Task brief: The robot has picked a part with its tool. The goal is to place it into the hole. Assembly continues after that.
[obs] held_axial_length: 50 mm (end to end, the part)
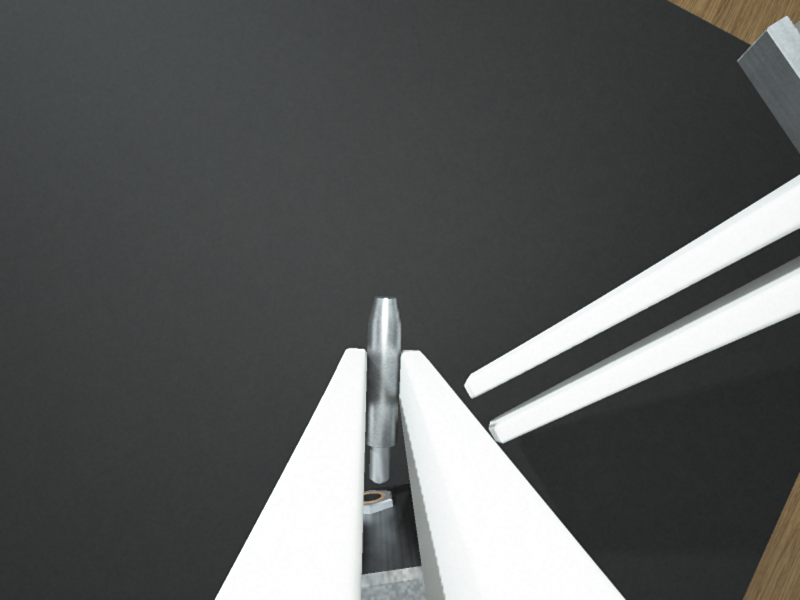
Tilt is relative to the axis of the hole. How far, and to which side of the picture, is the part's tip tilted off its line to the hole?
8° to the left

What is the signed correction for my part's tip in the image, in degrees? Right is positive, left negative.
8°

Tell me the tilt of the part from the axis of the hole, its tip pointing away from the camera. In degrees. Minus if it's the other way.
10

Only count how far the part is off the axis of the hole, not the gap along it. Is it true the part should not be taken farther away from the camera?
Yes

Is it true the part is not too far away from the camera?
No
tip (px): (379, 480)
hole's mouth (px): (369, 497)
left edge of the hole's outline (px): (357, 499)
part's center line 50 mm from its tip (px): (386, 297)
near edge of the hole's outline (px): (369, 501)
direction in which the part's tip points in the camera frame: [-0.04, 0.99, 0.11]
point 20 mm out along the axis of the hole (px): (360, 421)
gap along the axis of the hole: 2.7 mm
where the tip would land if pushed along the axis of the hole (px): (380, 489)
